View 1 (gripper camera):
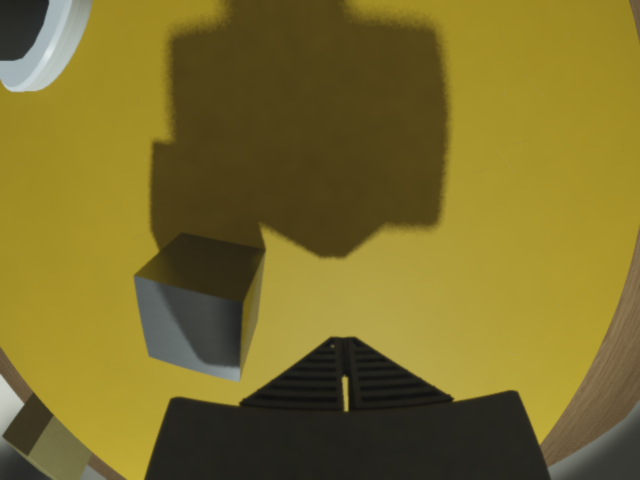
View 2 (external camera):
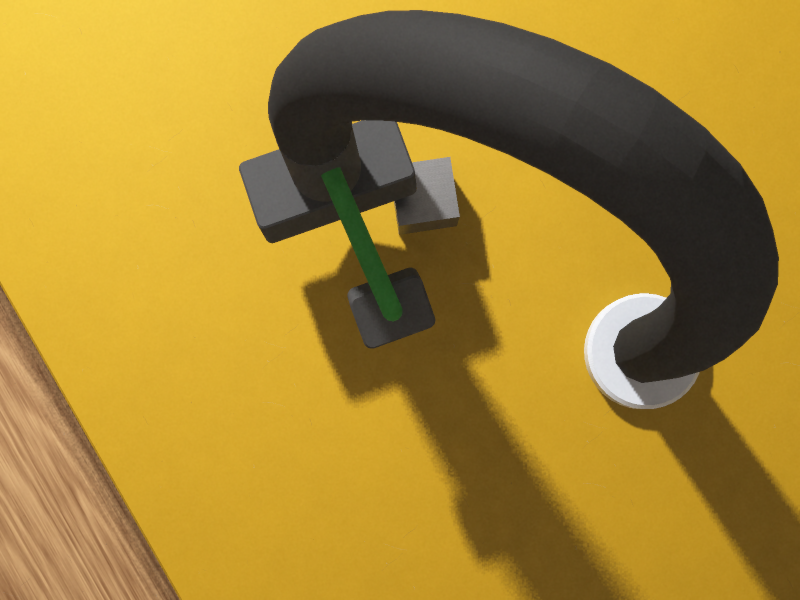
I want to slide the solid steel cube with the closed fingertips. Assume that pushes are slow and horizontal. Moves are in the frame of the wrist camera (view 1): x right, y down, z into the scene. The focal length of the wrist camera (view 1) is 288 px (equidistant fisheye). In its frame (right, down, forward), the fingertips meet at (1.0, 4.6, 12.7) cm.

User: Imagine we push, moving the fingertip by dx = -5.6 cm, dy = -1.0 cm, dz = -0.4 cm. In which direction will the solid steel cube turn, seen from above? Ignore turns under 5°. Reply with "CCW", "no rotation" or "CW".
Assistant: no rotation

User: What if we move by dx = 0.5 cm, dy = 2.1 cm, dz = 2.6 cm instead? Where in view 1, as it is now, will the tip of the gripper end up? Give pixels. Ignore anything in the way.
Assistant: (347, 359)
